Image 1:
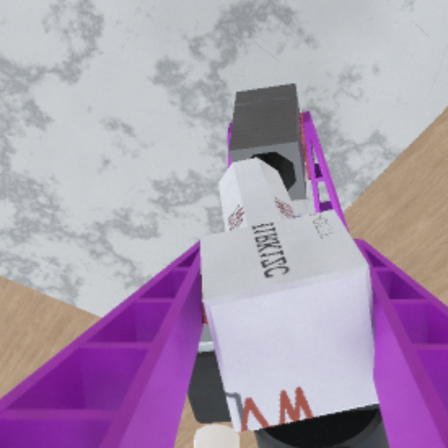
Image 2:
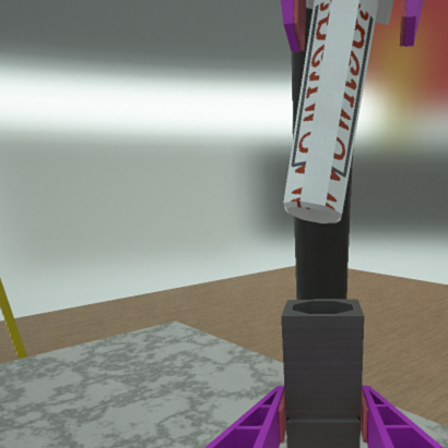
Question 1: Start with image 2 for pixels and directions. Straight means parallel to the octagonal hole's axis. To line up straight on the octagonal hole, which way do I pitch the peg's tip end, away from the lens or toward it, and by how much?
Away from the lens, 15°
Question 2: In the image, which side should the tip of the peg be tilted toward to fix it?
Right
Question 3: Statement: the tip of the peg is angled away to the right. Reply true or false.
false
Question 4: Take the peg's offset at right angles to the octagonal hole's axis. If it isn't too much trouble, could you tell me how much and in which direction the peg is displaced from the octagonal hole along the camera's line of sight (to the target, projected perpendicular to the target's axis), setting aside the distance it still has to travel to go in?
14 mm away from the camera
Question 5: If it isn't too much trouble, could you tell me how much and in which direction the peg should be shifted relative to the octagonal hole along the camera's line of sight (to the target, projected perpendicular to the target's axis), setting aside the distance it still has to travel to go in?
14 mm toward the camera
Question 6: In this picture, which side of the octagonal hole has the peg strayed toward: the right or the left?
It has strayed toward the left.
